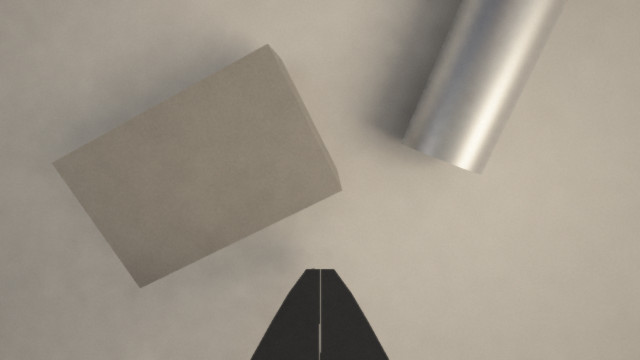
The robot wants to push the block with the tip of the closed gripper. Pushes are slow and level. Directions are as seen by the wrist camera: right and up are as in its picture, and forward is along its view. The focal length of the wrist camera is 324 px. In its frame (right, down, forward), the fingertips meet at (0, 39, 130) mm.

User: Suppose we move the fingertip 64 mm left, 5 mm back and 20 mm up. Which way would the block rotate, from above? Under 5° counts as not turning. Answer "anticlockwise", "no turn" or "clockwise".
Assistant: clockwise
